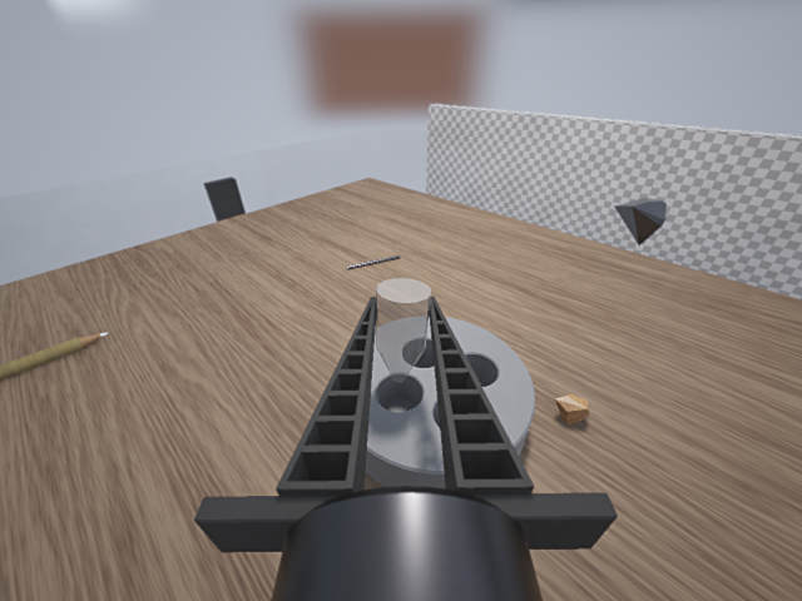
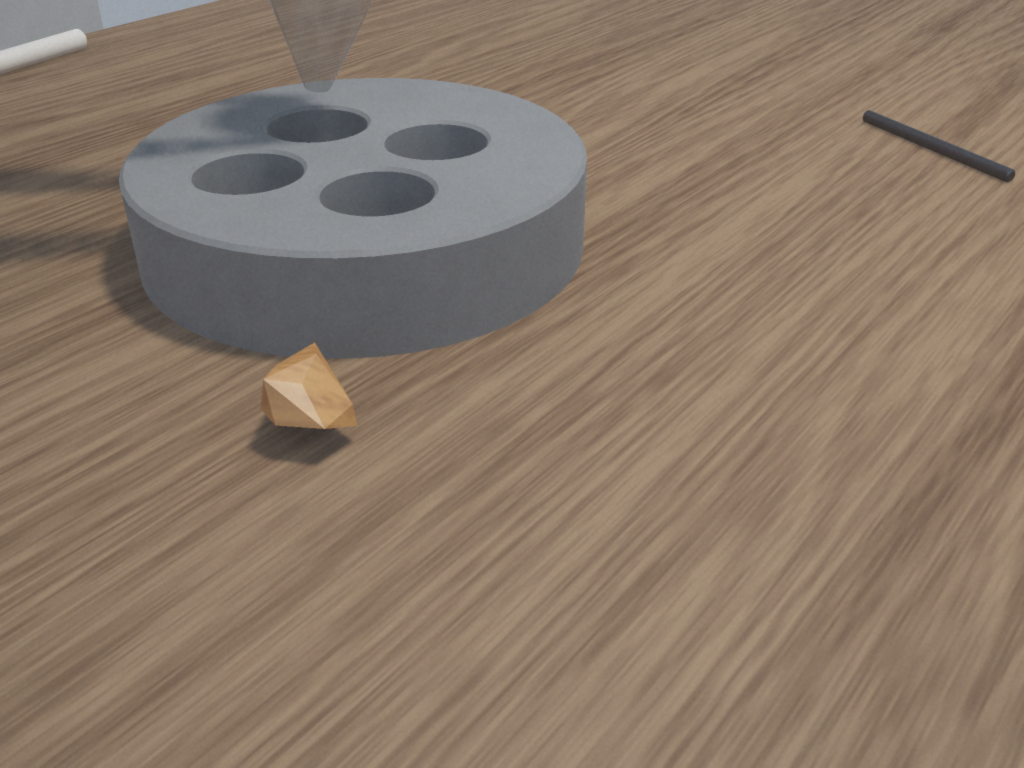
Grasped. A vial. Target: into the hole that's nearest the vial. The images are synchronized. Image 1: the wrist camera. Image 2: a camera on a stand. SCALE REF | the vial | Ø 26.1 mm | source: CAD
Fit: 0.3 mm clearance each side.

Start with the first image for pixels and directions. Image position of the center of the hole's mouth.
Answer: [399, 391]

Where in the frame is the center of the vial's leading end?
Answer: [398, 378]

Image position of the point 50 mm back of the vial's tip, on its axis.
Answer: [403, 298]

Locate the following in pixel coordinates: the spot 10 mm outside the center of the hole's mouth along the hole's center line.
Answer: [399, 379]

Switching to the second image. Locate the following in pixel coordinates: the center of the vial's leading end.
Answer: [317, 87]

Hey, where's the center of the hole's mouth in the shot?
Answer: [317, 123]

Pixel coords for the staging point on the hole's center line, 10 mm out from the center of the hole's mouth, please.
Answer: [313, 86]

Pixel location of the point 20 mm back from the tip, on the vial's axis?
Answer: [319, 10]

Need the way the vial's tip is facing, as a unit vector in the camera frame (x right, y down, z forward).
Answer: [-0.14, 0.79, 0.60]

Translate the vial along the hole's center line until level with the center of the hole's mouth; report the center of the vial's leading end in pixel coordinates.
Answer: [321, 122]

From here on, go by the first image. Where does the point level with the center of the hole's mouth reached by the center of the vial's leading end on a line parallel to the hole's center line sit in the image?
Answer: [398, 389]

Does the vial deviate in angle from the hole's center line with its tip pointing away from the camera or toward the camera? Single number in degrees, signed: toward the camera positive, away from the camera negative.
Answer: 8

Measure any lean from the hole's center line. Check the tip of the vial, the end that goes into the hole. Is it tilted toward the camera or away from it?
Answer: Toward the camera

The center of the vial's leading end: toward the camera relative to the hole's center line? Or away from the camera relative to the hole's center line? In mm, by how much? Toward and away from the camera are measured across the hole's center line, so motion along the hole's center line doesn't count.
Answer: Away, 1.0 mm

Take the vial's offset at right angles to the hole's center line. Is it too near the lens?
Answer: No

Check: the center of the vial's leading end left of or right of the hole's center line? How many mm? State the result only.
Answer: Left, 0.3 mm

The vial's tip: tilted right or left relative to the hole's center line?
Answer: Left
